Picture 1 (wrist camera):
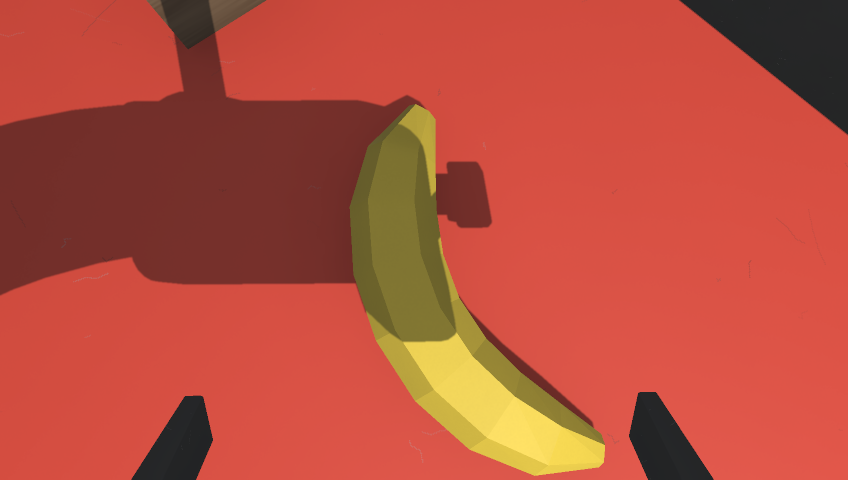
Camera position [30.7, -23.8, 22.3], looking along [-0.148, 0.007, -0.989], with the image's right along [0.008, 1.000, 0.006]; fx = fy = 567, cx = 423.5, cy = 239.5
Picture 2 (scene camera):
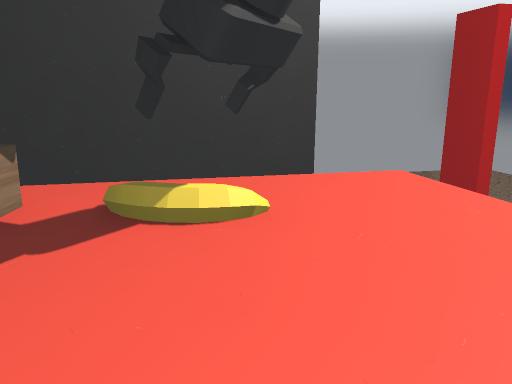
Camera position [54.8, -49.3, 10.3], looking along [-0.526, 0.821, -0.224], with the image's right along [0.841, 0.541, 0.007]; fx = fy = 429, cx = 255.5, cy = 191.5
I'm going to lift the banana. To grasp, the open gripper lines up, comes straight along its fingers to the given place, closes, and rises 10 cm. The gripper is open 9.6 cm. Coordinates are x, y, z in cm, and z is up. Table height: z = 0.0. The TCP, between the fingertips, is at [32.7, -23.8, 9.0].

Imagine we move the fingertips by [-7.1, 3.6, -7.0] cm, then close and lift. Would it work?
No

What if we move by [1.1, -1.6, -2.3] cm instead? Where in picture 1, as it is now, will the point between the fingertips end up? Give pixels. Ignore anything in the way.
[362, 449]

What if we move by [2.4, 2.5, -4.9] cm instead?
[502, 470]
